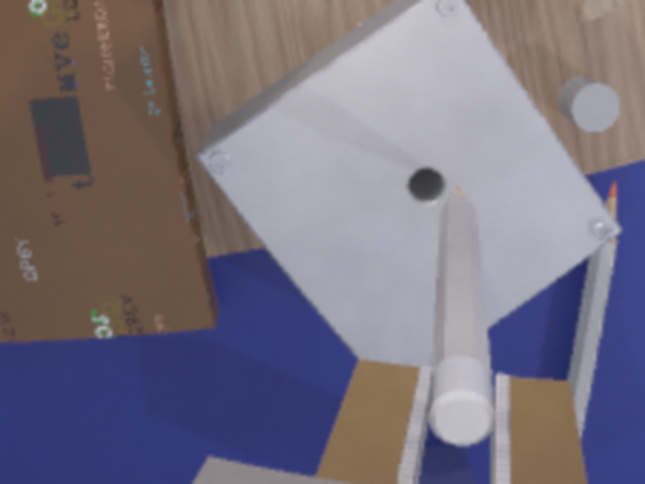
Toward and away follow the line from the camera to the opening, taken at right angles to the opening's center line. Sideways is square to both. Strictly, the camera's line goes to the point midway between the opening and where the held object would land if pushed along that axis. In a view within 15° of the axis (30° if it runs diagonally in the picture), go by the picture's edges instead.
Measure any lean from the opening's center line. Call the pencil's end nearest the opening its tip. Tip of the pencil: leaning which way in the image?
Right

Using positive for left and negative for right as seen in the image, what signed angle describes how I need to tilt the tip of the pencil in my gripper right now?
8°

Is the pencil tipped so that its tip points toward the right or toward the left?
Its tip points toward the right.

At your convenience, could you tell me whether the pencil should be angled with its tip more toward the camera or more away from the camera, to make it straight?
Toward

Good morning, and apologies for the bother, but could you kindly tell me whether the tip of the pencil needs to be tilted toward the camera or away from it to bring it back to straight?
Toward

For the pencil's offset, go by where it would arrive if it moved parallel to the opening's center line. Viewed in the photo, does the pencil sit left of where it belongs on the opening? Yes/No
No

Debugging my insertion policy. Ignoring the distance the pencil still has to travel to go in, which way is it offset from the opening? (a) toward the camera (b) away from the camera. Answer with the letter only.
b
